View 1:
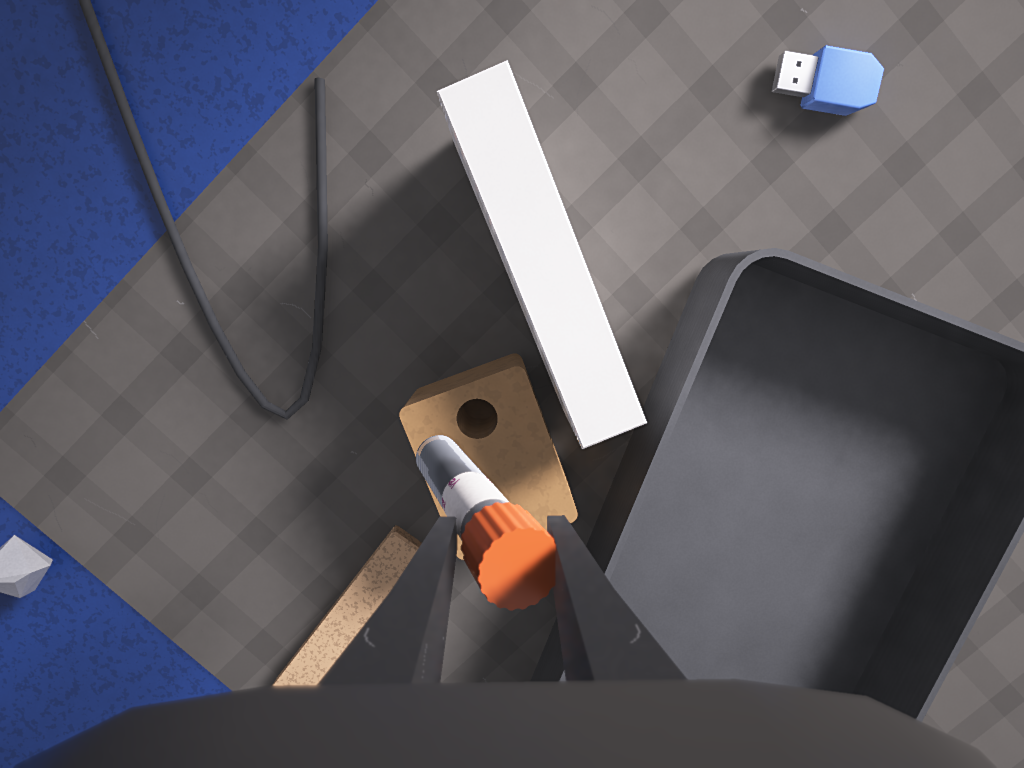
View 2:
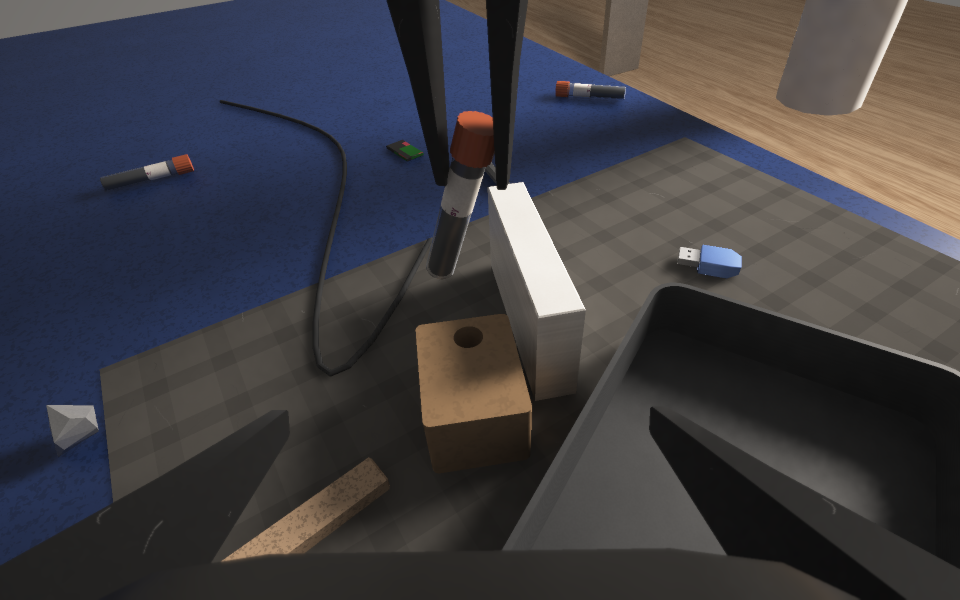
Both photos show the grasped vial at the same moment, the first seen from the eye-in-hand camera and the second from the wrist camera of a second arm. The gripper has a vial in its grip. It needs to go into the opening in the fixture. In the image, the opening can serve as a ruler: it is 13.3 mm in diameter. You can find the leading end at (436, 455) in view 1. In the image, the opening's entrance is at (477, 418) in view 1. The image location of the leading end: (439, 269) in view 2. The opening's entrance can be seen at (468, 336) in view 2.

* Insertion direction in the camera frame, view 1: [-0.02, -0.17, 0.98]
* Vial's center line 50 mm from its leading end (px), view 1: (493, 531)
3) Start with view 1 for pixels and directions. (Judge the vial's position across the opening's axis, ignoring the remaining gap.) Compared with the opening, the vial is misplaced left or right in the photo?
Left
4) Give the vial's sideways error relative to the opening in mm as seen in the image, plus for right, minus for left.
-9.0 mm
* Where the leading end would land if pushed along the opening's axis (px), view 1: (449, 421)
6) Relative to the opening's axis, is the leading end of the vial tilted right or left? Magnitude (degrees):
Left, 18°
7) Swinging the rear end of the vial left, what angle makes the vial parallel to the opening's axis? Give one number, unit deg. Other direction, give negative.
+18
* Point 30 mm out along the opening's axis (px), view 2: (463, 286)
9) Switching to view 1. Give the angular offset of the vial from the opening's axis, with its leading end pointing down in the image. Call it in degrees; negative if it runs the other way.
-1
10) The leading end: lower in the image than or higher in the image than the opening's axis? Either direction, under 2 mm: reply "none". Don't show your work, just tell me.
none
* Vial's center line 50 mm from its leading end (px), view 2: (468, 164)
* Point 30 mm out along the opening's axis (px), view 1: (472, 443)
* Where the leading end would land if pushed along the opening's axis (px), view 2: (448, 336)
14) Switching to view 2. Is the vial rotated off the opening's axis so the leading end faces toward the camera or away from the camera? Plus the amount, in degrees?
Away, 7°
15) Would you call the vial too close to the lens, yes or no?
No
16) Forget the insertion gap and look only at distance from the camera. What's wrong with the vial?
Too far from the camera.
